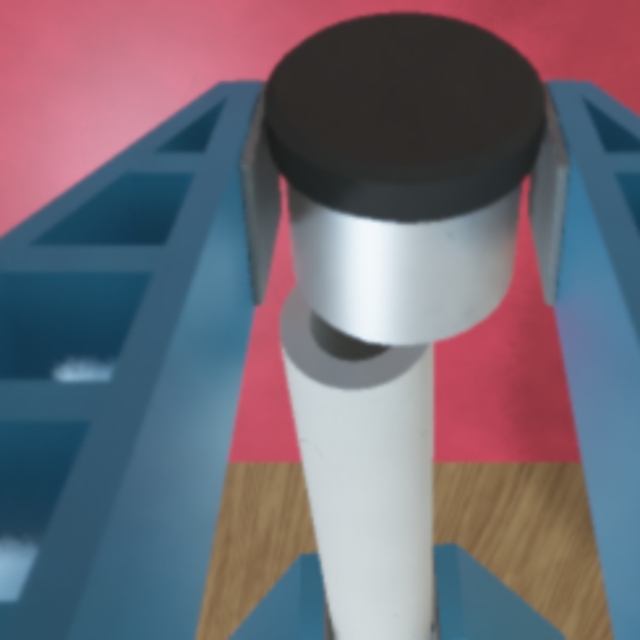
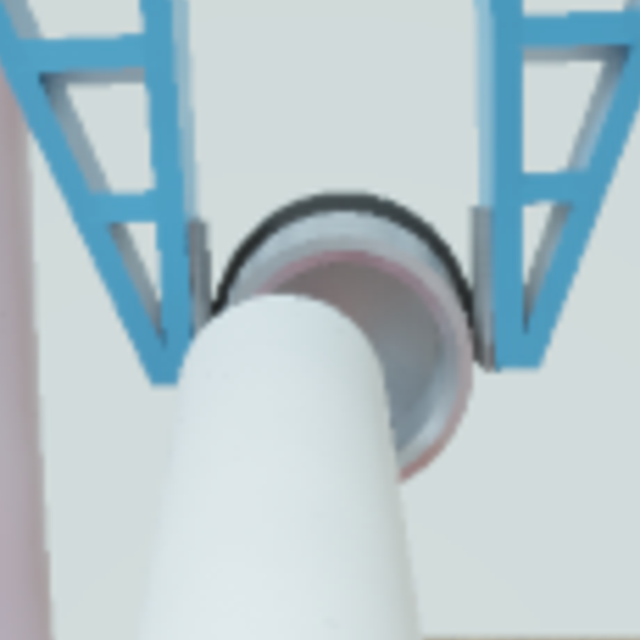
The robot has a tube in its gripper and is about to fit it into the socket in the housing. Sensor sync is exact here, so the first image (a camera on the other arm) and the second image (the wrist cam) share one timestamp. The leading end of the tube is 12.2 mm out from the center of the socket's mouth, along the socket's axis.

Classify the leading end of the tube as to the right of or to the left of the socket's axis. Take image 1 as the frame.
left
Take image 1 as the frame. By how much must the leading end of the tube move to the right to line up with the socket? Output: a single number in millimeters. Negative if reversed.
+6.0
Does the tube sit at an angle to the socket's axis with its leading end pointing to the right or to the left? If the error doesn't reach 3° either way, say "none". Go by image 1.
none
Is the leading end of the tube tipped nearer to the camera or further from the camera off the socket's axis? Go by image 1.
nearer
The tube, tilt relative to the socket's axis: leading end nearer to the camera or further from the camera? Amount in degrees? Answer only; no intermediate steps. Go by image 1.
nearer, 5°
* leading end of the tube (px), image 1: (356, 318)
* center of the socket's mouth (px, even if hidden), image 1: (403, 253)
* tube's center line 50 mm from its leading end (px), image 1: (371, 495)
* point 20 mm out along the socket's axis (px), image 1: (402, 358)
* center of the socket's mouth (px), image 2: (343, 370)
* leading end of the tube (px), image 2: (281, 398)
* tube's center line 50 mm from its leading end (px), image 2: (280, 603)
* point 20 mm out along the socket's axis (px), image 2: (343, 412)
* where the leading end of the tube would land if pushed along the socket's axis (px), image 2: (284, 373)
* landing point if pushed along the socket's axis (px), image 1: (354, 252)
